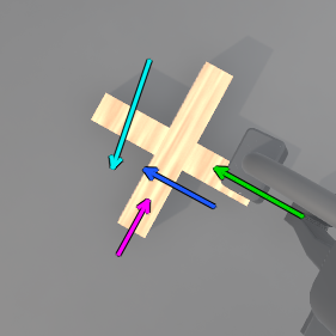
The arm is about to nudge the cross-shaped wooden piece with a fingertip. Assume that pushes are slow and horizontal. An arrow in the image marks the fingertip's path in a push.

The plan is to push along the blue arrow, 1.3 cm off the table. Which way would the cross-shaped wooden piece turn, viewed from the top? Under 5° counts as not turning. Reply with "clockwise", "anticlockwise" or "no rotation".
clockwise
